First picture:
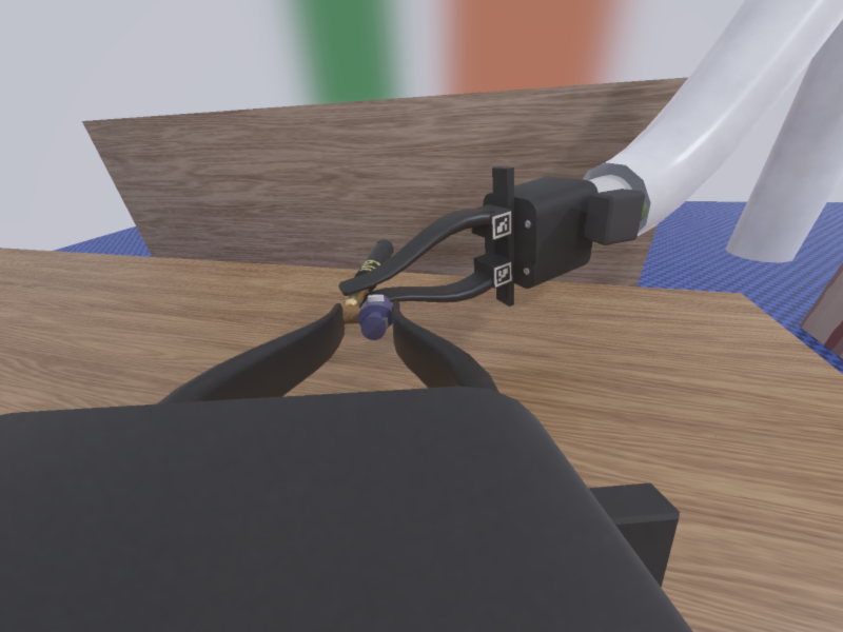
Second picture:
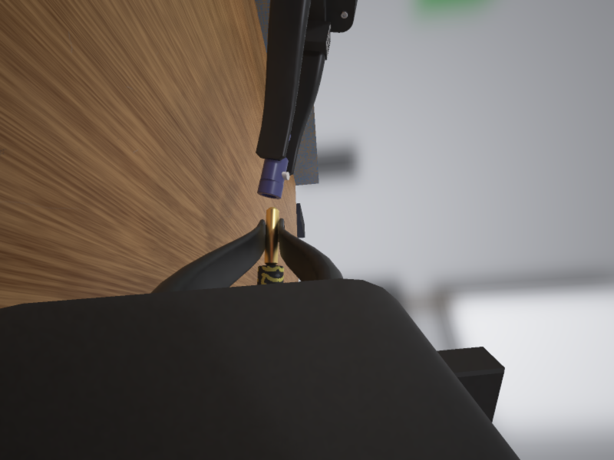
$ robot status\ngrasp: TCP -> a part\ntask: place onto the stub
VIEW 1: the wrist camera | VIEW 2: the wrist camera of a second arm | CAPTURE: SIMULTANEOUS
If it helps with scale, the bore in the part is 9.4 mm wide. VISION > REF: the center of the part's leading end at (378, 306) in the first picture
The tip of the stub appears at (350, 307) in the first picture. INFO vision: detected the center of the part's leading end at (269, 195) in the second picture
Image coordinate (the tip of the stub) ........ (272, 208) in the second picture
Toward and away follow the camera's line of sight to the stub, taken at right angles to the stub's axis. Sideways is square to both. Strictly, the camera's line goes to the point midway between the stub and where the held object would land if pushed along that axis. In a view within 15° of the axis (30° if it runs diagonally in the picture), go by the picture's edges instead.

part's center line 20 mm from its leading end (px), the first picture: (376, 316)
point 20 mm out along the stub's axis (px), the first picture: (340, 324)
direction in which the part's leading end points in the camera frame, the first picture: [-0.08, -0.27, 0.96]
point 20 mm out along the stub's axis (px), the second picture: (273, 181)
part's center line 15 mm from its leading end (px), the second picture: (274, 172)
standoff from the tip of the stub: 2.0 mm
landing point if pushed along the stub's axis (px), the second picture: (268, 199)
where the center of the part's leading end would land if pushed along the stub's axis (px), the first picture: (378, 304)

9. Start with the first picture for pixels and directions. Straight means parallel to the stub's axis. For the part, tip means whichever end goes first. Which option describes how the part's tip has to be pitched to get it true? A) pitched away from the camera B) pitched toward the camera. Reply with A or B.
B

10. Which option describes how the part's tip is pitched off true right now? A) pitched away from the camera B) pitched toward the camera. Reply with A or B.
A

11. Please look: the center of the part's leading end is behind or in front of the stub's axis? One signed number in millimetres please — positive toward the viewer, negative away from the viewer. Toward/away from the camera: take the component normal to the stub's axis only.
9.5

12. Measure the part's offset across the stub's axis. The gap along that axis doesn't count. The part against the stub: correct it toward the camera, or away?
away

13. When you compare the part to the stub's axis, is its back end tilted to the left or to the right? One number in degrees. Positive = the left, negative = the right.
-1

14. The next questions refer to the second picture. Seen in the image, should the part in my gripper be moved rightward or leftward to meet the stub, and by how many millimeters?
Rightward, 2.7 mm

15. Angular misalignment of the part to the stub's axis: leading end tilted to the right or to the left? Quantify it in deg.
10° left

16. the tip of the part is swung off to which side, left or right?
left
